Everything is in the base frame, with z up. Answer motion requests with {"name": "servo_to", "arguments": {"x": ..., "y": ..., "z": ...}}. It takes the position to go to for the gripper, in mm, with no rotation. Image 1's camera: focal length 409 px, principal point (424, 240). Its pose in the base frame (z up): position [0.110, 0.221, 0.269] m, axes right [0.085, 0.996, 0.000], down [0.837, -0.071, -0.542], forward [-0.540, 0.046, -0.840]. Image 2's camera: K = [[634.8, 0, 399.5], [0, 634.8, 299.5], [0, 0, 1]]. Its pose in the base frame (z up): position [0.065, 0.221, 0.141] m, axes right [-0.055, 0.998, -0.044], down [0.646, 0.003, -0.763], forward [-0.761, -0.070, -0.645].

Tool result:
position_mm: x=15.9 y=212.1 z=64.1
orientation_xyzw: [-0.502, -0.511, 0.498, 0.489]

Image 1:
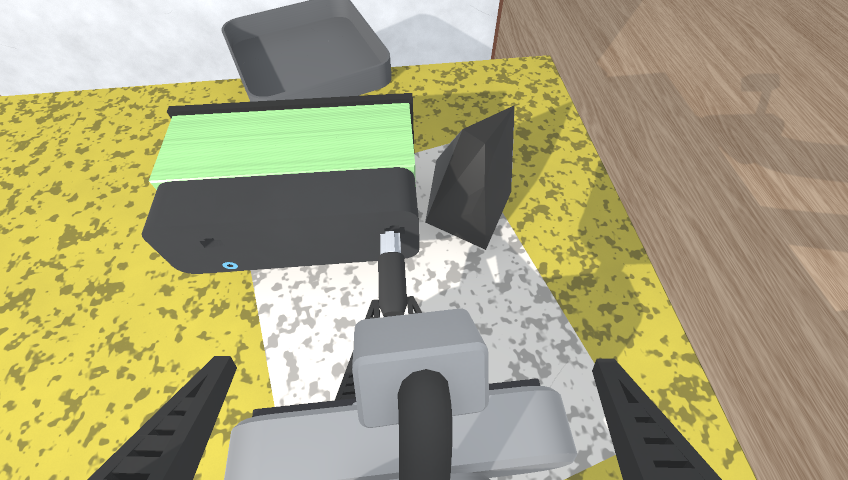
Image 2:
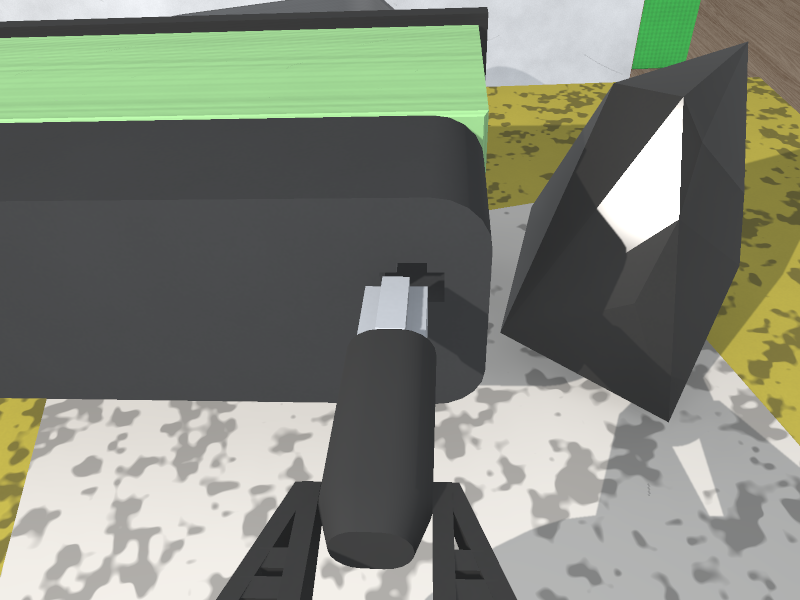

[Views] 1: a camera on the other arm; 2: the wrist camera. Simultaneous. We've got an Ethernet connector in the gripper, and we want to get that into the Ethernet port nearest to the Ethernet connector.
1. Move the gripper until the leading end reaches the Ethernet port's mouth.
{"name": "servo_to", "arguments": {"x": 12.4, "y": 214.8, "z": 64.2}}
